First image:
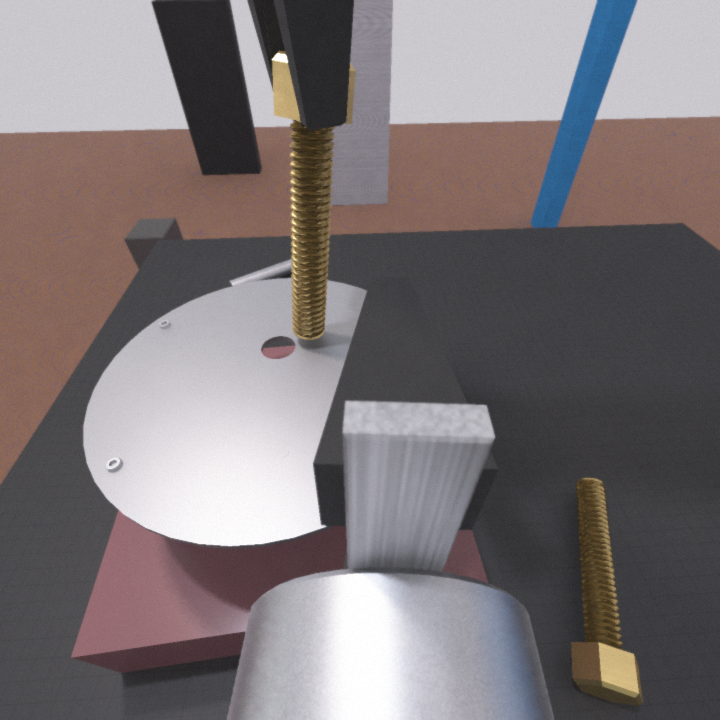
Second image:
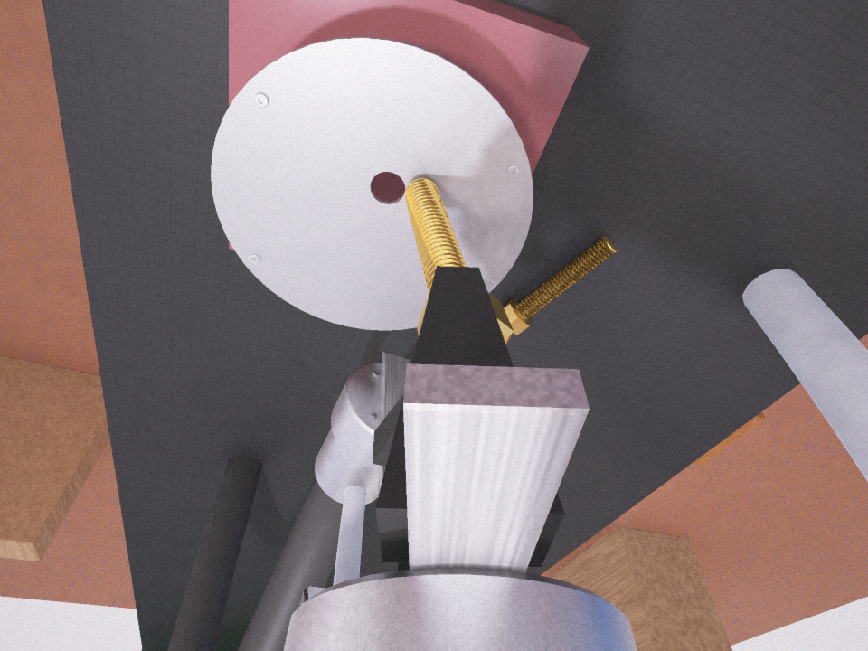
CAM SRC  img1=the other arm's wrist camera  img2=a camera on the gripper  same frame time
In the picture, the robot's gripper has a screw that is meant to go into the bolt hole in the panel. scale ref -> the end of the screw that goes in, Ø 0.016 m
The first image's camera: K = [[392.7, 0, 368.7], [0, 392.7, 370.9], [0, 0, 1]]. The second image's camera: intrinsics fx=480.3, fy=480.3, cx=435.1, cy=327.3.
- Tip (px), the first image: (308, 331)
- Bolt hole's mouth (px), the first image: (278, 347)
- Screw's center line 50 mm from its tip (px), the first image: (310, 230)
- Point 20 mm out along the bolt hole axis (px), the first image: (270, 314)
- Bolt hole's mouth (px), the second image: (387, 188)
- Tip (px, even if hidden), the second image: (421, 193)
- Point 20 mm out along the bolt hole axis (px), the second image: (385, 209)
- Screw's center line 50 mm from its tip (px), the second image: (439, 251)
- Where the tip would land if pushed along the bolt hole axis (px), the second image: (421, 188)
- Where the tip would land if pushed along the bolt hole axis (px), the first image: (309, 338)

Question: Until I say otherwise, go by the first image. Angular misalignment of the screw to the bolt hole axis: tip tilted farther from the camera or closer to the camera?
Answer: Closer

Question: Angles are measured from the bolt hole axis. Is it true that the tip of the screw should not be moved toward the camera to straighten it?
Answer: Yes

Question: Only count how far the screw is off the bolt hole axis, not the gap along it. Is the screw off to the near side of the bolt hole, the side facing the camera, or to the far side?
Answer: far

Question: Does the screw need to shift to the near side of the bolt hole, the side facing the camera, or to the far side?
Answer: near

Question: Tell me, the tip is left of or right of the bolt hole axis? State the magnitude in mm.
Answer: Right, 15.7 mm

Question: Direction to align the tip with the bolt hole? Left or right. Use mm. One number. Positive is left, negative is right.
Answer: +15.7

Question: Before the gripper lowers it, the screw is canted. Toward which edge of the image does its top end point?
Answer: Right
